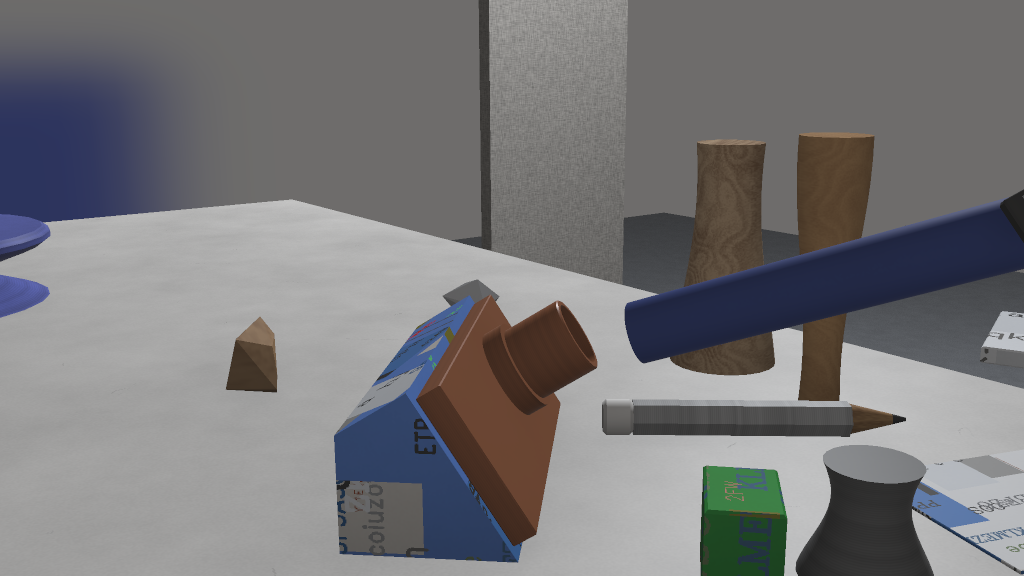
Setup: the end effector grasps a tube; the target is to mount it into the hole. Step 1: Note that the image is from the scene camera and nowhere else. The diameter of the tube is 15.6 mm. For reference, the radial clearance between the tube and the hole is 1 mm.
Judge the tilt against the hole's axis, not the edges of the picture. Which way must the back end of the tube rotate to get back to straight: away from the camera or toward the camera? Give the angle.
Away from the camera, 11.0°

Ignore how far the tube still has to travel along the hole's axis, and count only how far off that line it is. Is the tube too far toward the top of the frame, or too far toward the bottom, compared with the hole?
Too far toward the bottom

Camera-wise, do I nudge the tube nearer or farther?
farther

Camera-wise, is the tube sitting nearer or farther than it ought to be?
nearer

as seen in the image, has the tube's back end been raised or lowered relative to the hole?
it's been lowered.

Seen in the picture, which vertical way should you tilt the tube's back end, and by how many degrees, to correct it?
Up, 14.1°
